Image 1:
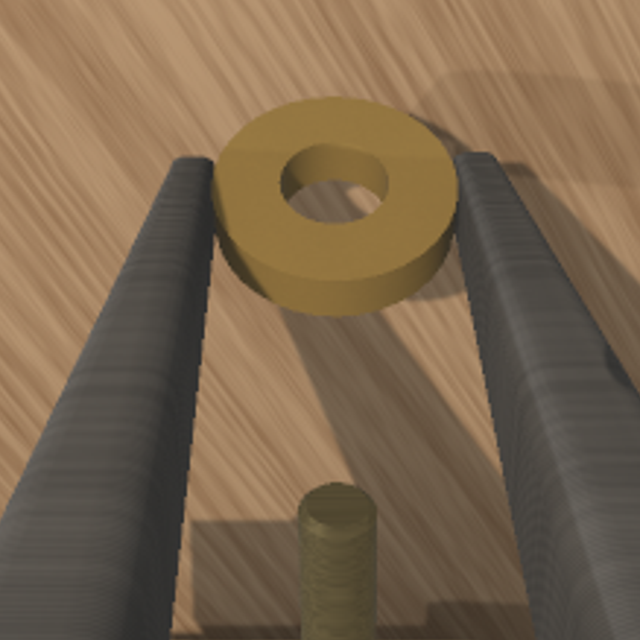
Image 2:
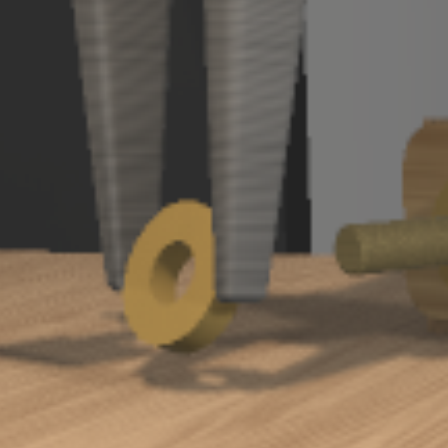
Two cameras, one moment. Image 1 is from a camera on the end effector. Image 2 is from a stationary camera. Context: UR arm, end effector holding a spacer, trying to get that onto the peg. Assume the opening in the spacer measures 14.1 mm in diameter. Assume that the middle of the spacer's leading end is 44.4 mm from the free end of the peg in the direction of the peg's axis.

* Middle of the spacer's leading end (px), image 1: [334, 219]
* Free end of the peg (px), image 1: [337, 504]
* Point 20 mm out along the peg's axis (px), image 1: [336, 389]
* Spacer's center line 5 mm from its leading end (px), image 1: [334, 194]
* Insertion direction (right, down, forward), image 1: [0.02, 0.93, 0.37]
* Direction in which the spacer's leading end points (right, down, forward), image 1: [0.03, 0.73, 0.69]
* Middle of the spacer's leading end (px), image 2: [197, 283]
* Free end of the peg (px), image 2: [347, 250]
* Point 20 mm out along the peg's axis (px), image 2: [281, 257]
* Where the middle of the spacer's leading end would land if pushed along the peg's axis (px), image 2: [348, 267]
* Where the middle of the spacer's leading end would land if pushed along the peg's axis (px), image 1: [336, 486]
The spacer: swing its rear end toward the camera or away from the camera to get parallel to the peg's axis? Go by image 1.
Away
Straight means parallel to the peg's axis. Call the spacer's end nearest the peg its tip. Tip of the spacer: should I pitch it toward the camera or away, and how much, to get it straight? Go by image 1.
Toward, 21°
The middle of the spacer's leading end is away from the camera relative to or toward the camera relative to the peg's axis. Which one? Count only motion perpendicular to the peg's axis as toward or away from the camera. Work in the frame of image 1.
Away
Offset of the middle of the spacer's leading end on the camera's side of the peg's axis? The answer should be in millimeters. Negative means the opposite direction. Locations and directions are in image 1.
-3.8
